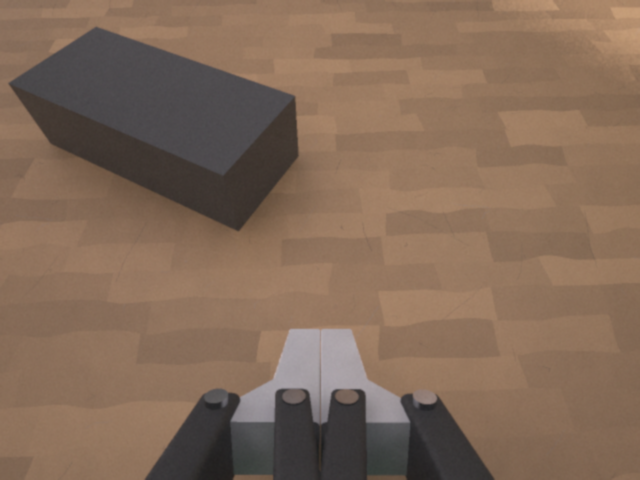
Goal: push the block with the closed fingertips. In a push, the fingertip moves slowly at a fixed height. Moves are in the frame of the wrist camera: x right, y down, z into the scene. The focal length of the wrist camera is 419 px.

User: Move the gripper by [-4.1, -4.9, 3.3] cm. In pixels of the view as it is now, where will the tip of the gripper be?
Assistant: [206, 187]

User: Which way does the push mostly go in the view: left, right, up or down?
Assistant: up

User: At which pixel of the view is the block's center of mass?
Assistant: [162, 121]

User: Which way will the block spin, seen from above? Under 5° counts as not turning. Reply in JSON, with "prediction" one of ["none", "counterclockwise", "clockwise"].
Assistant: {"prediction": "none"}

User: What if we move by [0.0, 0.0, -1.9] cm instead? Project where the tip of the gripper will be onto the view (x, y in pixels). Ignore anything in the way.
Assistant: [320, 370]

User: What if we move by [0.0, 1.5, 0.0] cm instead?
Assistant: [322, 404]
